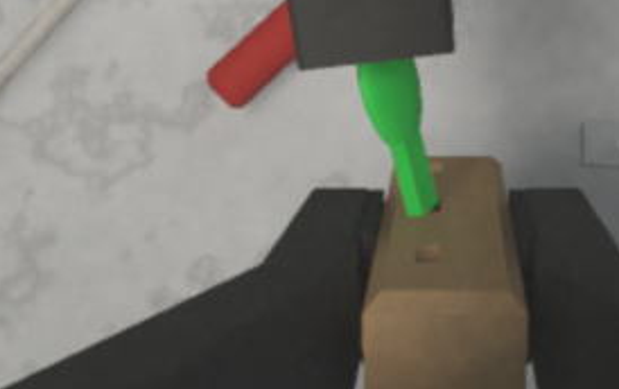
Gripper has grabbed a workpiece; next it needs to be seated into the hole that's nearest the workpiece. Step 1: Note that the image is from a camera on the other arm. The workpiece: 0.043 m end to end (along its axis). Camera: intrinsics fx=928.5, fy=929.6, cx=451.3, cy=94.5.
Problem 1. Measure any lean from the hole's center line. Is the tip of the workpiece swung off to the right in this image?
Yes.
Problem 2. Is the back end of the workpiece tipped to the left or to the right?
left
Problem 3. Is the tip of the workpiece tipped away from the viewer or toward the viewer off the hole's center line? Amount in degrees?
0°
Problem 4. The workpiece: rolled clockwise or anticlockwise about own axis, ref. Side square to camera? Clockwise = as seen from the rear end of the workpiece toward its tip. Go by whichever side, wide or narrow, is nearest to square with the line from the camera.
clockwise
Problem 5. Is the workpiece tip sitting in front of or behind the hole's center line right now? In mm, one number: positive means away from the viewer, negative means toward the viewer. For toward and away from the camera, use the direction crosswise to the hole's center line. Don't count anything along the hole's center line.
-4.2
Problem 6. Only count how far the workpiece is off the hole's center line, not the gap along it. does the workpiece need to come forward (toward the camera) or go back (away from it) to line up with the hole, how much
back, 4.2 mm
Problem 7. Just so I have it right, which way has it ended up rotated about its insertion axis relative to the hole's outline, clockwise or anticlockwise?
Clockwise
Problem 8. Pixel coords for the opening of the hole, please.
(430, 204)
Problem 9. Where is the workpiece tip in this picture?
(423, 209)
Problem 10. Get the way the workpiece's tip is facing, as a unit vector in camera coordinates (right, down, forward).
[0.23, 0.95, 0.22]
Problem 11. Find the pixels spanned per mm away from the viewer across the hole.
2.4
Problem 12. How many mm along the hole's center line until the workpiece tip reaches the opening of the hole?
0.8 mm
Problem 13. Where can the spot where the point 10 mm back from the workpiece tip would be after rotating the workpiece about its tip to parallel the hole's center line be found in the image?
(423, 137)
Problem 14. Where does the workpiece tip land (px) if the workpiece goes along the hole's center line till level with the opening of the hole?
(423, 215)
